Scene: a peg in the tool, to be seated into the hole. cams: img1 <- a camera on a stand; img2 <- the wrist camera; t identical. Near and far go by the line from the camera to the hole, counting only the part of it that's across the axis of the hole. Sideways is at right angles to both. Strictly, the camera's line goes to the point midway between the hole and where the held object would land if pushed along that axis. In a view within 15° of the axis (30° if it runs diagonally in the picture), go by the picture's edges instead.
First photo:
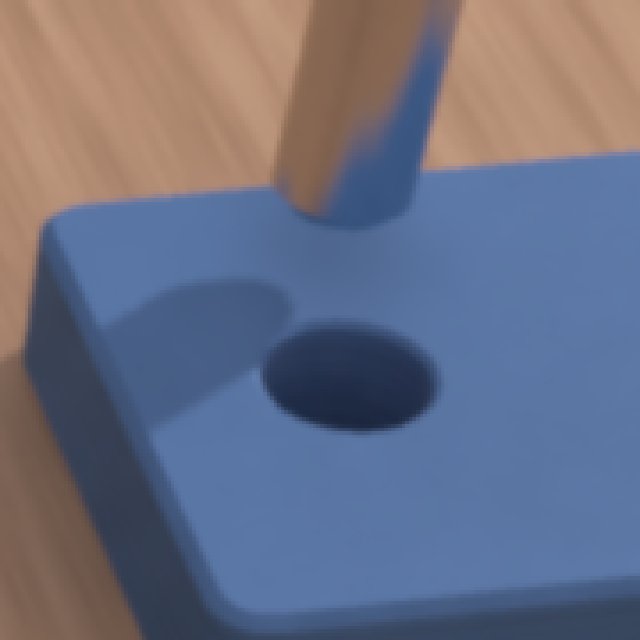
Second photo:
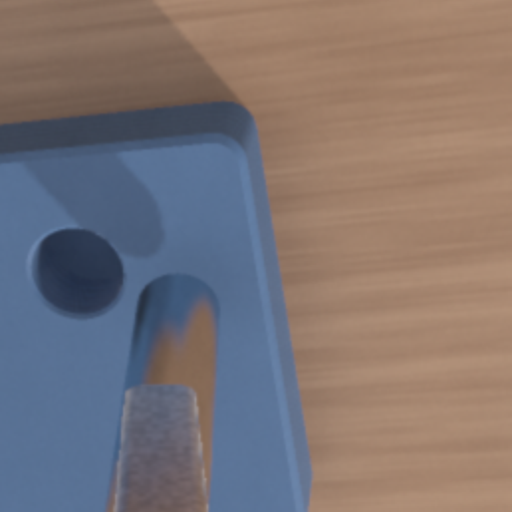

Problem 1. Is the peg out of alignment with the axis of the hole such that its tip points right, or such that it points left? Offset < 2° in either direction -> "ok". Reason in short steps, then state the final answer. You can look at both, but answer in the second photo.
Tip at [178, 303]
10 mm back along its center line: [173, 357]
If it were straight, that would be at [163, 350]
The difference has a component of 11.7 px right
At about 9.8 px/mm, that's 11.7 / 9.8 = 1.2 mm
Its rear end leans asin(1.2 / 10) = 7° that way, so its tip points left
Final answer: left

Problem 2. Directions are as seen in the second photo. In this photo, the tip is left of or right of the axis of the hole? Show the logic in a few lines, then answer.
Tip at [178, 303], hole at [76, 273]
Gap along the axis ≈ 4.1 mm
Pushed straight in, it lands at [184, 285]
Its miss has a component of 105.1 px right
Scale that way ≈ 8.9 px/mm
Offset = 105.1 / 8.9 = 11.8 mm
Final answer: right

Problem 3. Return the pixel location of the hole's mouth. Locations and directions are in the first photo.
[347, 375]

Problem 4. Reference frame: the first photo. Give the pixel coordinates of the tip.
[337, 204]

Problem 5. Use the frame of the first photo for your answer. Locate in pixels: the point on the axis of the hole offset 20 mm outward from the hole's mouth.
[401, 105]

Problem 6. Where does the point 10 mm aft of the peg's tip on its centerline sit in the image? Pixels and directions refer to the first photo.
[372, 63]

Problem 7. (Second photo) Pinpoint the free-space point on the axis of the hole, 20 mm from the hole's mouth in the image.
[30, 366]

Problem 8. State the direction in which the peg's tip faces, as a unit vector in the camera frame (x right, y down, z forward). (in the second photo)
[0.06, -0.37, 0.93]

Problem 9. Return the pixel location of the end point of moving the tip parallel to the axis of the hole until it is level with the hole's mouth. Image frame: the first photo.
[327, 257]
